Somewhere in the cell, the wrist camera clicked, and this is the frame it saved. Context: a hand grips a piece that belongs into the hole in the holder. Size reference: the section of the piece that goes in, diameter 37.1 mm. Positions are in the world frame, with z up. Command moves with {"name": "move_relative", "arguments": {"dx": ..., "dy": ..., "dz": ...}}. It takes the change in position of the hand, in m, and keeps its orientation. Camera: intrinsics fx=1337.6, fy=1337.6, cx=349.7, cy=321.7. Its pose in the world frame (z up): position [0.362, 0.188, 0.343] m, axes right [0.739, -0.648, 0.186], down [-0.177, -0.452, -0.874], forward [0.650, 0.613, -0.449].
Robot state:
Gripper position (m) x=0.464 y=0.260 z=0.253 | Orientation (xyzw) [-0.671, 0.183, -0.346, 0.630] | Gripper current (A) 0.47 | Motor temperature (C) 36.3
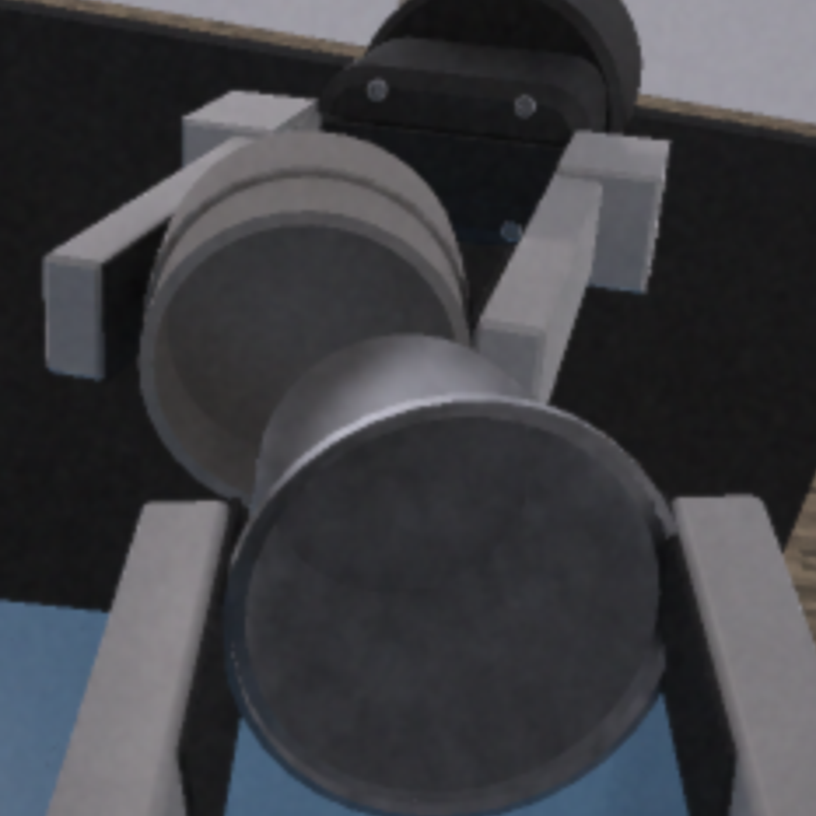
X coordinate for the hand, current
0.464 m
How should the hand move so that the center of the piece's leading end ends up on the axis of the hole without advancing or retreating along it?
{"name": "move_relative", "arguments": {"dx": -0.010, "dy": 0.009, "dz": 0.003}}
